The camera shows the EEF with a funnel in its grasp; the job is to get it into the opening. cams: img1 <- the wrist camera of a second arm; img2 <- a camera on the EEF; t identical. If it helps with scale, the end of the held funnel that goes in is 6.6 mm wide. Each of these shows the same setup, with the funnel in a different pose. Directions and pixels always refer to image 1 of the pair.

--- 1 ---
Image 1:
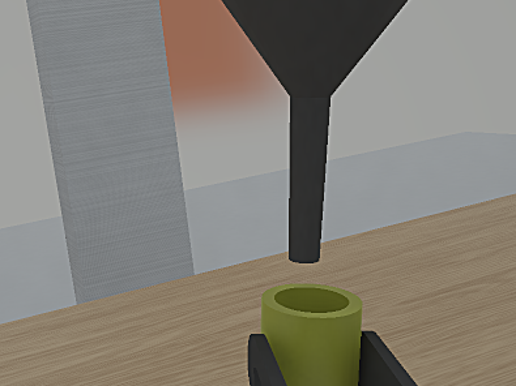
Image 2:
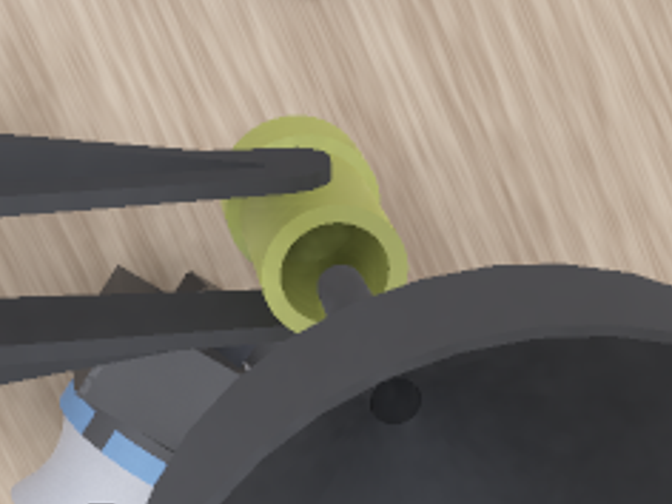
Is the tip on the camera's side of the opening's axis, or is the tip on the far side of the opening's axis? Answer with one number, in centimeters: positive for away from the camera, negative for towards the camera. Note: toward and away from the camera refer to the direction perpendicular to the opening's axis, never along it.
-0.12
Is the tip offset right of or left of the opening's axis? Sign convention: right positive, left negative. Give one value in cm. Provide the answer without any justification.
-0.15
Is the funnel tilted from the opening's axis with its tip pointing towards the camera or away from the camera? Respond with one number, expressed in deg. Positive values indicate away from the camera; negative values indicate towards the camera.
0
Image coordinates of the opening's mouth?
[311, 299]
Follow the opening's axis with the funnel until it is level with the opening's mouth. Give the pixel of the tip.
[302, 301]

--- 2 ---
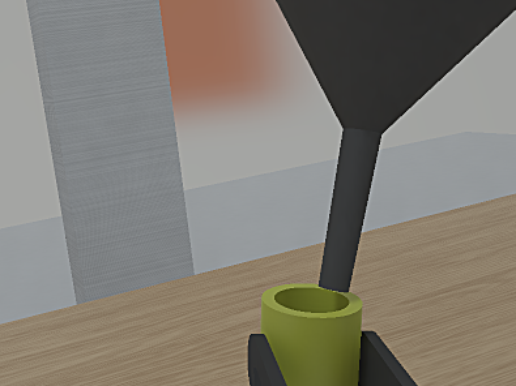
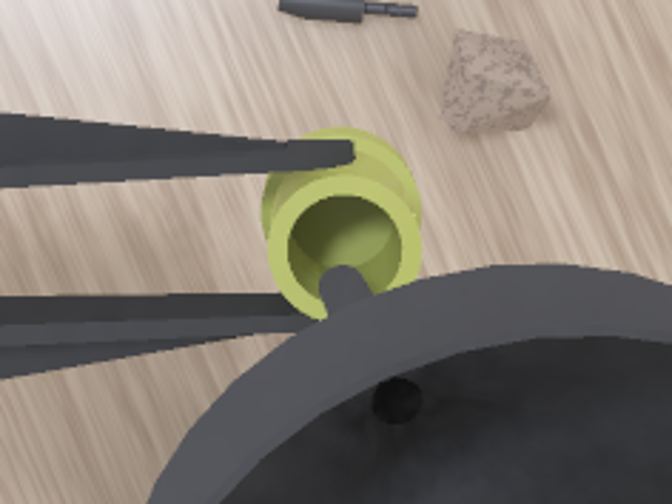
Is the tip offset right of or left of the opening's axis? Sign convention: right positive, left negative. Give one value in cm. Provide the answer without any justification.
0.37
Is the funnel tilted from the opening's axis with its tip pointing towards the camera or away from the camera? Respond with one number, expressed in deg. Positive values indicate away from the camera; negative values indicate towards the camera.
-12
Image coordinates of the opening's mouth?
[311, 299]
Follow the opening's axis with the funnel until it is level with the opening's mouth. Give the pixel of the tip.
[332, 300]

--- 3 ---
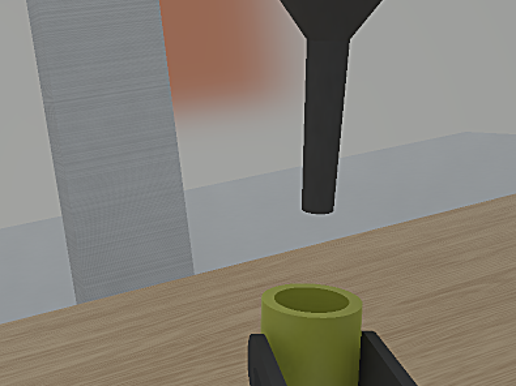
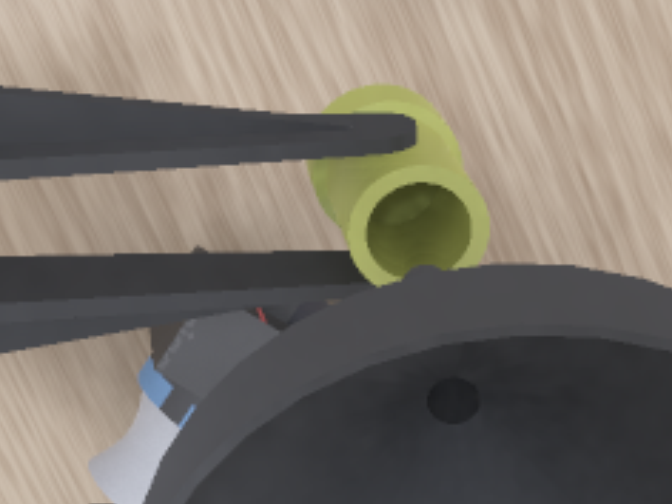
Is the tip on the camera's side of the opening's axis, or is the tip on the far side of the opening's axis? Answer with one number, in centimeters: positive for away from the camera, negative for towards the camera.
-0.24
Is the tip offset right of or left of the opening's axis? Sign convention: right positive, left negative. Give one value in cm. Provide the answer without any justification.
0.04
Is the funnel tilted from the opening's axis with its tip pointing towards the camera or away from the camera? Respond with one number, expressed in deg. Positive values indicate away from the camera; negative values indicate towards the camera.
5
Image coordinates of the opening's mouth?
[311, 299]
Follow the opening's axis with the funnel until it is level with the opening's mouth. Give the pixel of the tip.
[313, 304]

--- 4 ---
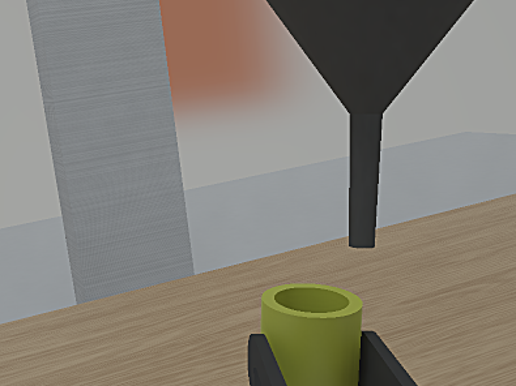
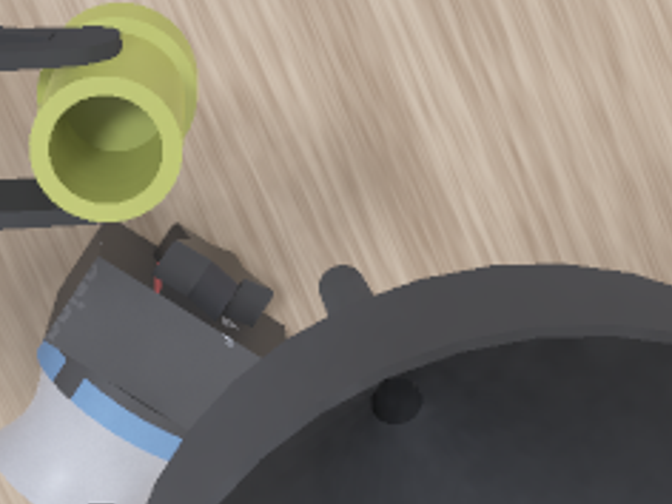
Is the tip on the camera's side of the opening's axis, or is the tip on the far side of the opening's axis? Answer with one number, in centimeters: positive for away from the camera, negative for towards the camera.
2.95
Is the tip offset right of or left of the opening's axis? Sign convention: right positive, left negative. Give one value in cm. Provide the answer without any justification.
0.89
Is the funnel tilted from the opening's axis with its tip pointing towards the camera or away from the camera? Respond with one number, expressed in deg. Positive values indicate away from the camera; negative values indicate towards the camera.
-6
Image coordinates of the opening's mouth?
[311, 299]
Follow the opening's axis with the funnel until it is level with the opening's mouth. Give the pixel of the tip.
[361, 256]

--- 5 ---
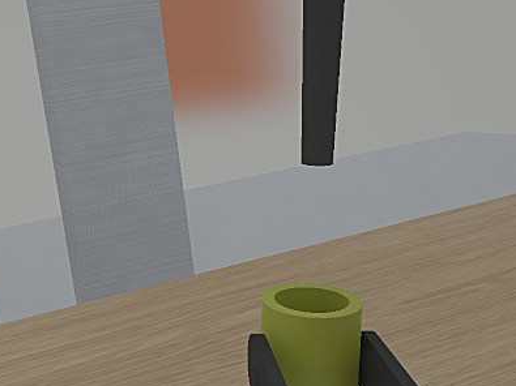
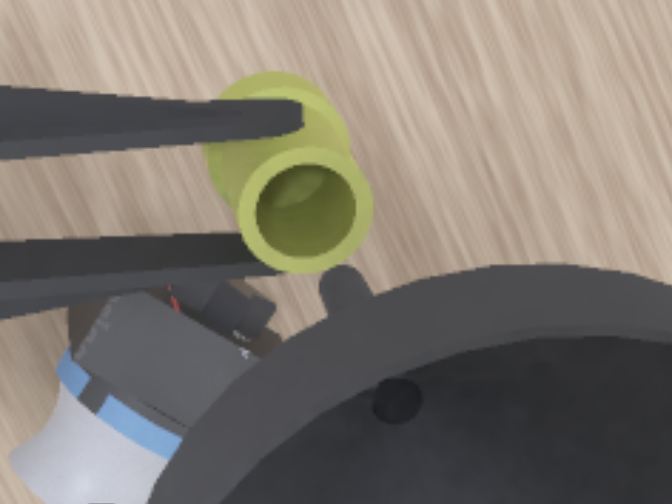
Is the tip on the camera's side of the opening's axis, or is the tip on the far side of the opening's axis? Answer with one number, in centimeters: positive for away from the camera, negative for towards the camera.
0.00
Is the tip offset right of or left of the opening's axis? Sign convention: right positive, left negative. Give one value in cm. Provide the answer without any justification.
0.00
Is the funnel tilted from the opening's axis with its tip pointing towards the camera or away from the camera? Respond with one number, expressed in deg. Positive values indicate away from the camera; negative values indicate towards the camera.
0
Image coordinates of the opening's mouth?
[311, 299]
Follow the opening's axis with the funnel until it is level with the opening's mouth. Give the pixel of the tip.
[311, 299]

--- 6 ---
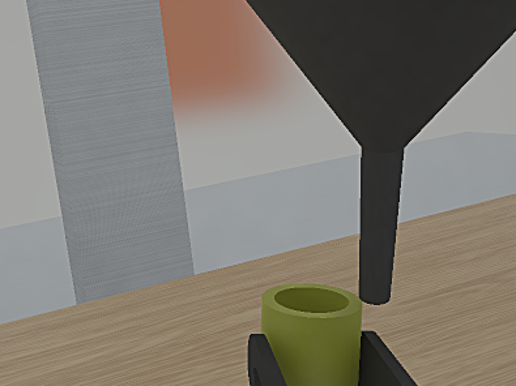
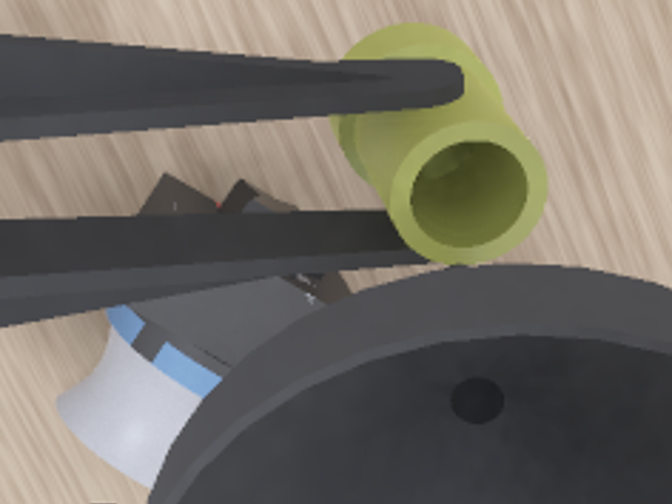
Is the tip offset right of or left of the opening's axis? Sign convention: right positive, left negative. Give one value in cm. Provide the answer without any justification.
1.06
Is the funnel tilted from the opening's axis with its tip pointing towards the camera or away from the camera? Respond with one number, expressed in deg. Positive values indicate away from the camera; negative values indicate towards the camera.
12
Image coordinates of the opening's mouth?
[311, 299]
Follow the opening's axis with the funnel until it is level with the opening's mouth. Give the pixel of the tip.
[374, 300]
